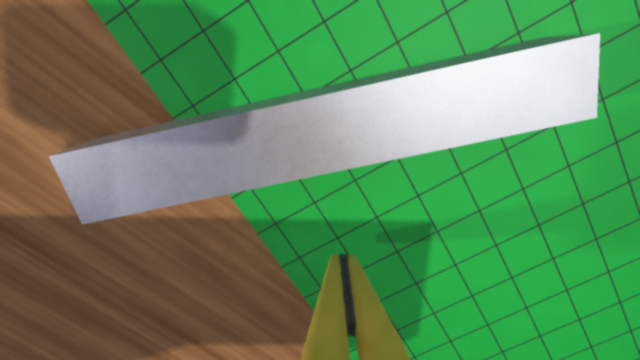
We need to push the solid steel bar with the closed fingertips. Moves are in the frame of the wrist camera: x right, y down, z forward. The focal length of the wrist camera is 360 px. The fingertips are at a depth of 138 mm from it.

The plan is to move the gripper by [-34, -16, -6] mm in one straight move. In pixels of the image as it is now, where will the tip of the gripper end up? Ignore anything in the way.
[251, 218]

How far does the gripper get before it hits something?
All the way

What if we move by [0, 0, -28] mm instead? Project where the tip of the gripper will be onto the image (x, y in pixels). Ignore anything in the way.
[348, 279]

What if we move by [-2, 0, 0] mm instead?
[337, 259]

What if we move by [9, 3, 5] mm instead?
[363, 263]

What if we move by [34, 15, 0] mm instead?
[430, 298]
